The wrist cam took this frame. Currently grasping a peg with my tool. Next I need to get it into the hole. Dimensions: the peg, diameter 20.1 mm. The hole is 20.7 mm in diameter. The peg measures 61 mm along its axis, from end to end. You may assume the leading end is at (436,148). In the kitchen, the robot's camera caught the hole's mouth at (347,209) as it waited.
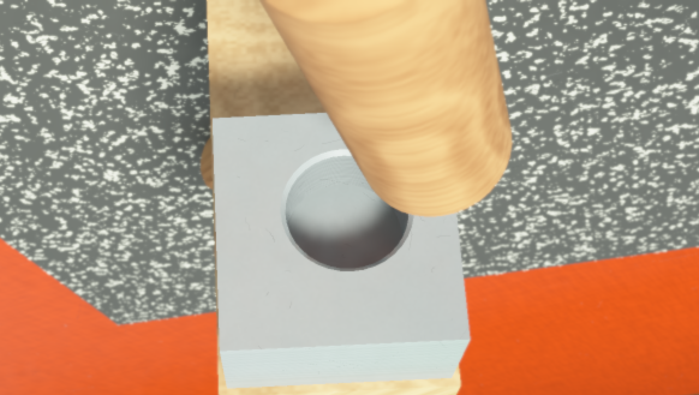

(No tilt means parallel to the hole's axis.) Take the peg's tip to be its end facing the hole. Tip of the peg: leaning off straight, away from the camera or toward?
Away
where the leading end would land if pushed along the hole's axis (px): (408,257)
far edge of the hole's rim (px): (357,154)
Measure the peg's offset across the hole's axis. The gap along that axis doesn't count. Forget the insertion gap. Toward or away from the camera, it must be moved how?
Away from the camera
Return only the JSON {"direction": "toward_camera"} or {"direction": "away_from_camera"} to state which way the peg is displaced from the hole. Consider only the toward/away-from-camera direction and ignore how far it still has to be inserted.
{"direction": "toward_camera"}
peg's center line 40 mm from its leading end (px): (383,13)
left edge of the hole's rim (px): (286,198)
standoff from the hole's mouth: 40 mm
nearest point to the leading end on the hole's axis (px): (360,91)
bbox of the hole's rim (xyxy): [285, 153, 408, 266]
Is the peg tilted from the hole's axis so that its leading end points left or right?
right
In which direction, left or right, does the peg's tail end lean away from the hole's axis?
left
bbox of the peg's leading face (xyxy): [376, 91, 497, 206]
